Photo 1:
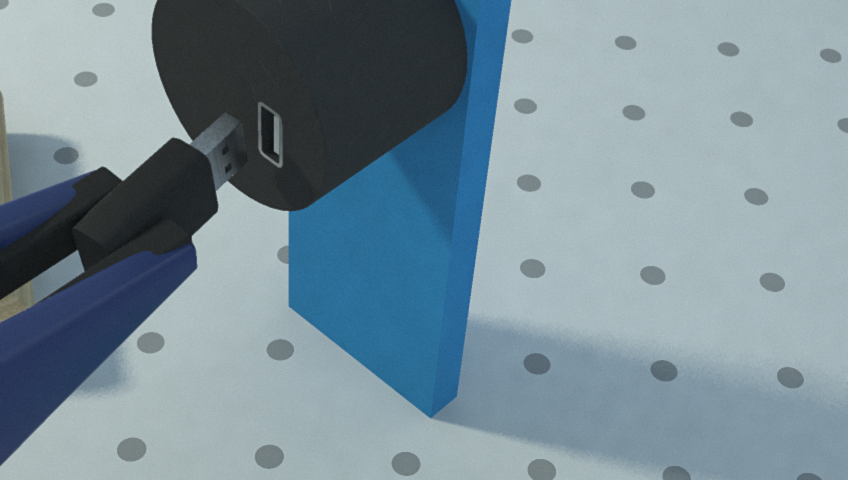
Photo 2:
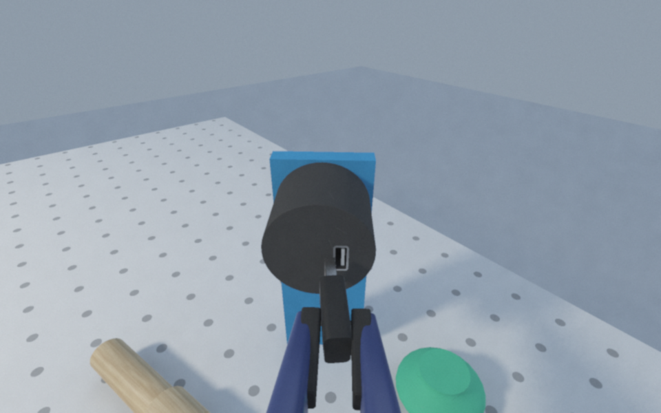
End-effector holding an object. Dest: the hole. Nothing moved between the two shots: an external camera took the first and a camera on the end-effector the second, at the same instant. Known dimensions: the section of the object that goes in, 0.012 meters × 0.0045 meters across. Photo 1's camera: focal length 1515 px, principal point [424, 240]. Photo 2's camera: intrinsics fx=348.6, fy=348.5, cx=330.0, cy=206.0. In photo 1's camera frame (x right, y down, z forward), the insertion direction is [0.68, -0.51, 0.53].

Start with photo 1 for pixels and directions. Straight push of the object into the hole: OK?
No. Swing the object's tail end 9° up in the image, pivoting on its tip. Shift the object 3.2 mm down in the image and 3.9 mm towards the camera. Then slide it straight in.
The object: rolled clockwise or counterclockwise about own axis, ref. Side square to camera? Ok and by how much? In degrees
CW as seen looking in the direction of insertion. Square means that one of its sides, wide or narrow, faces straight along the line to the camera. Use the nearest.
Counterclockwise, 34°
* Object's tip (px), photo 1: [237, 136]
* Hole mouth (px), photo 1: [270, 135]
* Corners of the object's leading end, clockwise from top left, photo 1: [225, 111], [242, 121], [248, 161], [232, 151]
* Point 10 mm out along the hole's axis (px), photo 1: [232, 159]
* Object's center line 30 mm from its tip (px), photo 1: [132, 232]
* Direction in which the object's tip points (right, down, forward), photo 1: [0.60, -0.64, 0.49]
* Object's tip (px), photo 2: [329, 266]
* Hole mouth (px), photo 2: [340, 258]
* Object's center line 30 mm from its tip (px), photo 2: [335, 327]
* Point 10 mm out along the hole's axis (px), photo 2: [340, 273]
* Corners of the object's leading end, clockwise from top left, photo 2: [324, 257], [334, 256], [334, 275], [324, 275]
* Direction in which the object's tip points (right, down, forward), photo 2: [-0.08, -0.63, 0.78]
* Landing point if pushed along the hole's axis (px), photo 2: [329, 259]
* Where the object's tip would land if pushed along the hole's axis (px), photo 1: [253, 126]
